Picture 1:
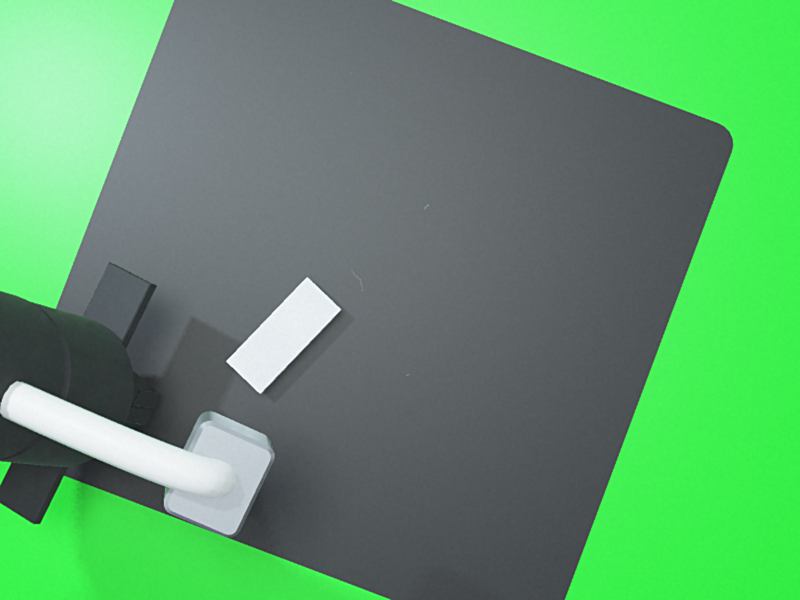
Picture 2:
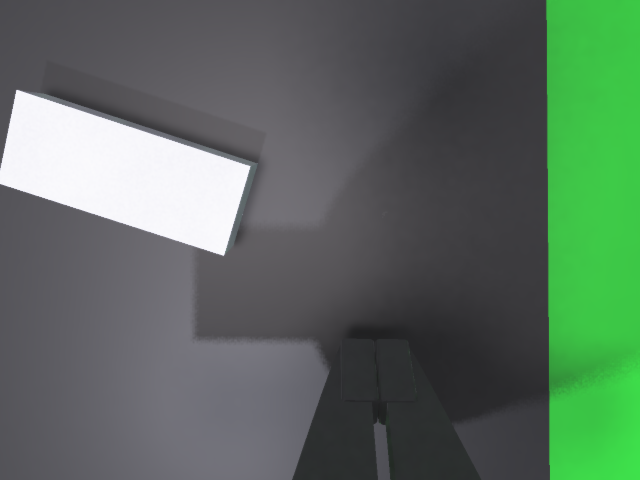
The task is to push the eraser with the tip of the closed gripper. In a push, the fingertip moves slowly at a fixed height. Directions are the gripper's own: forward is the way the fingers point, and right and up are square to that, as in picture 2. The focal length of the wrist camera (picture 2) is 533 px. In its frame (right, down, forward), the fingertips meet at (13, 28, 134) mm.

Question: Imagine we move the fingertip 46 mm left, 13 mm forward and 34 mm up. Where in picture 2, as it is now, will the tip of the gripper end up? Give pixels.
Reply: (183, 205)

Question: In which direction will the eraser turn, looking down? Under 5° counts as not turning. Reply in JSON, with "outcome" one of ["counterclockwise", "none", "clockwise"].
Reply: {"outcome": "none"}
